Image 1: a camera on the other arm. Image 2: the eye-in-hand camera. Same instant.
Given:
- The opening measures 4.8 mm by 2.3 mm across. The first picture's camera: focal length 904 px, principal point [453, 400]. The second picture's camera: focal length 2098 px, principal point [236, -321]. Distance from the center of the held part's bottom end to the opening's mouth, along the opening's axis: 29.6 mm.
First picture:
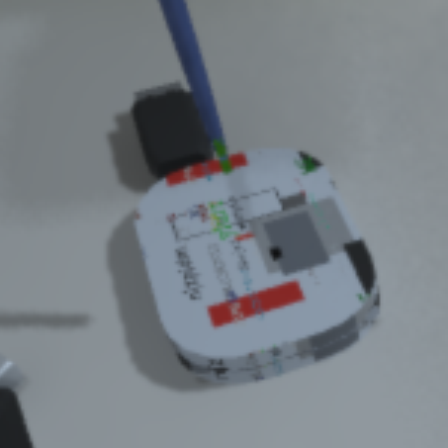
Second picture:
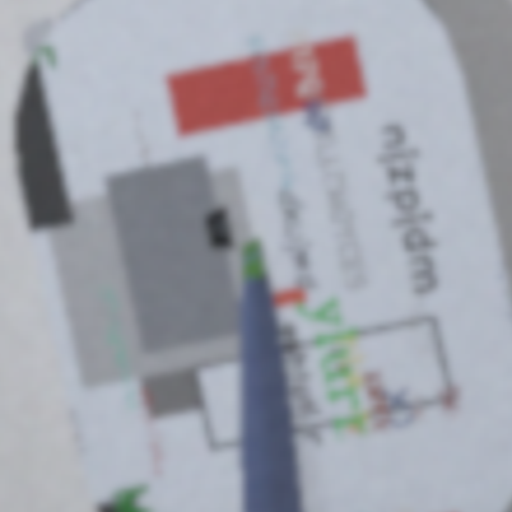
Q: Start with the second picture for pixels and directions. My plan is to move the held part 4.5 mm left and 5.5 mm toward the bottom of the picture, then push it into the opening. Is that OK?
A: No. Tilt the held part's tail end 3 deg left and 11 deg toward the top of the picture, pivoting on its leading end. Then make that move, and guide it straight in.
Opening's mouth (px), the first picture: [275, 253]
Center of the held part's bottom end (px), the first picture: [227, 170]
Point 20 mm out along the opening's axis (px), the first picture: [257, 186]
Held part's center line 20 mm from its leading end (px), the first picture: [197, 77]
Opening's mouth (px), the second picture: [219, 229]
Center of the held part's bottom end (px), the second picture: [254, 257]
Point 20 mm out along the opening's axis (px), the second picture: [211, 283]
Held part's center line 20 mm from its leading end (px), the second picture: [262, 366]
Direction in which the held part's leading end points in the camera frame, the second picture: [-0.03, -0.21, 0.98]
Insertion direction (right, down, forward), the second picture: [0.03, -0.01, 1.00]
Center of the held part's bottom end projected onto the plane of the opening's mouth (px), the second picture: [259, 180]
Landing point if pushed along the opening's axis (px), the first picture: [257, 271]
